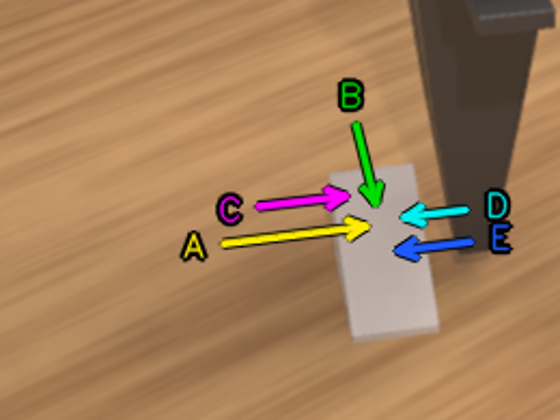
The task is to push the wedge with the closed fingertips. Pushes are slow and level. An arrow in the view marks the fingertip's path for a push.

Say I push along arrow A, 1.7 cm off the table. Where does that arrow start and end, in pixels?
From (224, 243) to (365, 226)

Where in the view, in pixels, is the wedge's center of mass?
(381, 251)

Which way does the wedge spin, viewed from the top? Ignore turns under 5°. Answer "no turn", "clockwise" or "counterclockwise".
clockwise
